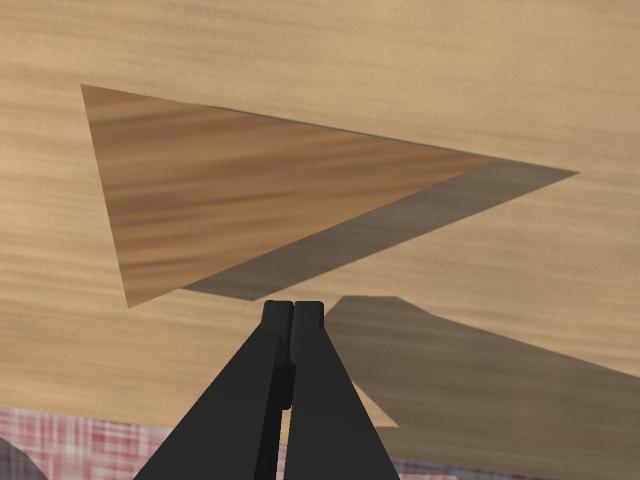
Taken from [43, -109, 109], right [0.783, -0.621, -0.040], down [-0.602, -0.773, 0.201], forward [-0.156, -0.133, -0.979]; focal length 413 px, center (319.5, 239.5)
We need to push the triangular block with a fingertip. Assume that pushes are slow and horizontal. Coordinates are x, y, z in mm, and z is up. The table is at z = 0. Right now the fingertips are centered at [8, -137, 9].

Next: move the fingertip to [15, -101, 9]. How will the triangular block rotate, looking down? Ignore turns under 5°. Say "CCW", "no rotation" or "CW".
CW
